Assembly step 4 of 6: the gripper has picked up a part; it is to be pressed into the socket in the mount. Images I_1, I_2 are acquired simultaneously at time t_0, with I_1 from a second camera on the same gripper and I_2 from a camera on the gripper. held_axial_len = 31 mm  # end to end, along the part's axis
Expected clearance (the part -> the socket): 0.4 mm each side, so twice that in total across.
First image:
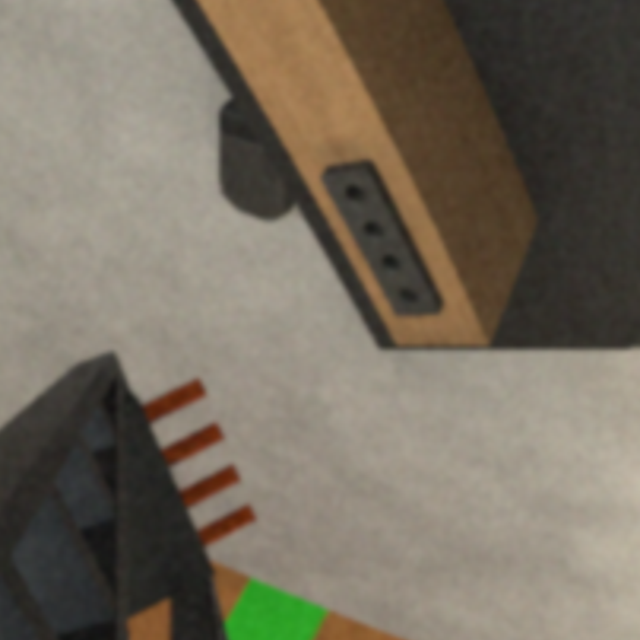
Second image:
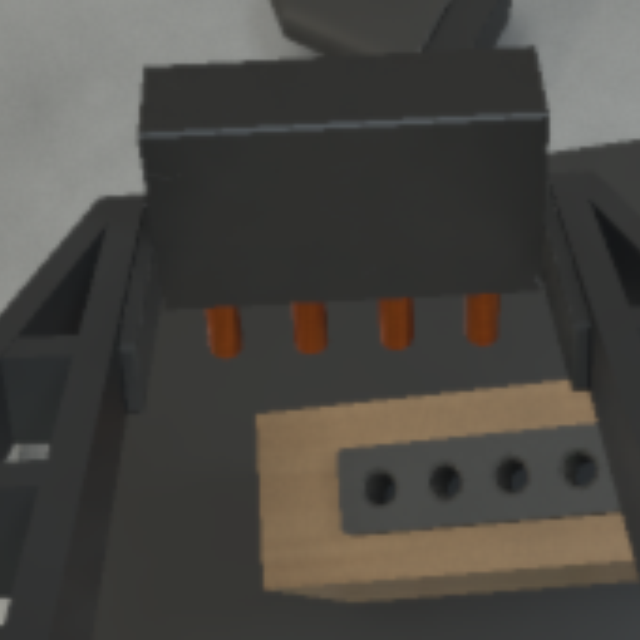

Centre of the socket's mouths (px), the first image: [382, 248]
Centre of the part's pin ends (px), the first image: [228, 451]
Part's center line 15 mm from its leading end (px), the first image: [142, 495]
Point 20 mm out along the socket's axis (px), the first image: [338, 327]
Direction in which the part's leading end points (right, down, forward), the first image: [0.89, -0.42, 0.20]
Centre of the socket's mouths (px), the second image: [477, 478]
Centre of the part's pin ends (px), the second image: [354, 339]
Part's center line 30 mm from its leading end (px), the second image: [341, 97]
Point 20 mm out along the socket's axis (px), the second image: [435, 457]
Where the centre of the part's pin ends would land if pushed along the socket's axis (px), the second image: [466, 412]
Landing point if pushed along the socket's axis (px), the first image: [348, 253]
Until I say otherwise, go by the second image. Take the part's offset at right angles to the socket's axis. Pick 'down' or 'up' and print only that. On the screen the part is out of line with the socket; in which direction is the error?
up
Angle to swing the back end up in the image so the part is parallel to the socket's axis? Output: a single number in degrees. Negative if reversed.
-30
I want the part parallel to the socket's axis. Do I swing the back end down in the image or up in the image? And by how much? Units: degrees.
Down, 30°
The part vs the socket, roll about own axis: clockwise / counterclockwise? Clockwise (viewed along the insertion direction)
Counterclockwise
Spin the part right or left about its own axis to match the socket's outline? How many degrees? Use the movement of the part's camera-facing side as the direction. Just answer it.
Left, 4°
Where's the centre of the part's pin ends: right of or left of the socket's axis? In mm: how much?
Left, 1.0 mm
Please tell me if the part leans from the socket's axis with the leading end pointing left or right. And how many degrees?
Left, 13°
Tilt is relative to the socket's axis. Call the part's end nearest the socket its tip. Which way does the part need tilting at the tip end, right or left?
Right
